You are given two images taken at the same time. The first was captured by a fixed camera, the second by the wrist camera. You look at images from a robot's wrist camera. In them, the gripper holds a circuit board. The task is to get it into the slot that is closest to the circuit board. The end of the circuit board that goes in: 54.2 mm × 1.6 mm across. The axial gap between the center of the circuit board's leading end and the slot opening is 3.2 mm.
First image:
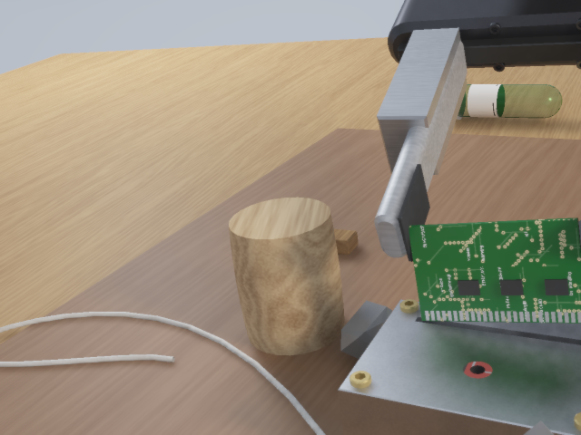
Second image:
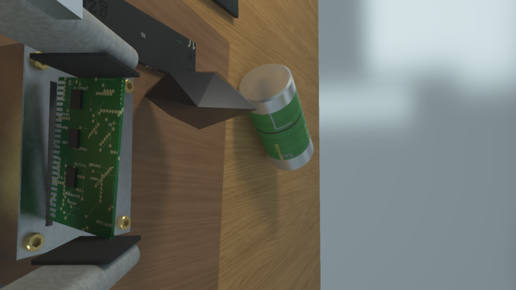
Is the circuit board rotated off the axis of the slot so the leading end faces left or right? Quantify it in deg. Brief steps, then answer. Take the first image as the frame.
Leading end at (500, 321)
30 mm back along its center line: (490, 236)
If it were straight, that would be at (498, 240)
The difference has a component of 8.1 px left
At about 3.22 px/mm, that's 8.1 / 3.22 = 2.5 mm
Its rear end leans asin(2.5 / 30) = 5° that way, so its leading end points right
So: right, 5°
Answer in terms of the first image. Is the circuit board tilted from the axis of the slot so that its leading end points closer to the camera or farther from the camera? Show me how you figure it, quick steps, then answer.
If it were straight, the circuit board would be seen about 58° from end-on
It's seen about 67° from end-on
Its rear end leans 67 - 58 = 9° farther from the camera, so its leading end points closer to the camera
So: closer
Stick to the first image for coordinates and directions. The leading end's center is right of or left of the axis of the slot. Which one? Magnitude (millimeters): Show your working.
Leading end at (500, 321), slot at (495, 330)
Gap along the axis ≈ 3.2 mm
Pushed straight in, it lands at (501, 329)
Its miss has a component of 5.4 px right
Scale that way ≈ 3.09 px/mm
Offset = 5.4 / 3.09 = 1.7 mm
So: right, 1.7 mm
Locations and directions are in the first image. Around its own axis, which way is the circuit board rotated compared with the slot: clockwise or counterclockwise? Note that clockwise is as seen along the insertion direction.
counterclockwise
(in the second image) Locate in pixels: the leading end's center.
(55, 149)
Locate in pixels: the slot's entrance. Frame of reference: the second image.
(51, 153)
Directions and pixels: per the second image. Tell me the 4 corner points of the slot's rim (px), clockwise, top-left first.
(50, 80), (57, 82), (52, 225), (45, 226)
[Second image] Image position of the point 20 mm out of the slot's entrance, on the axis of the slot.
(90, 153)
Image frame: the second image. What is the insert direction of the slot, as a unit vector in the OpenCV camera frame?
[-0.93, 0.01, 0.37]
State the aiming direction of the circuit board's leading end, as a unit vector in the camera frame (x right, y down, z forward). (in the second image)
[-0.87, -0.10, 0.48]
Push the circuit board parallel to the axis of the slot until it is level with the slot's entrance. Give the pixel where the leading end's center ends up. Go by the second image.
(49, 149)
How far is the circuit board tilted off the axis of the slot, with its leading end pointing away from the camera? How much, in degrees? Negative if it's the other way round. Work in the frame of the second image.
+7
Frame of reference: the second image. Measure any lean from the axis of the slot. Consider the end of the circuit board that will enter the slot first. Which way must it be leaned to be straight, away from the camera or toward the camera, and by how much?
Toward the camera, 7°
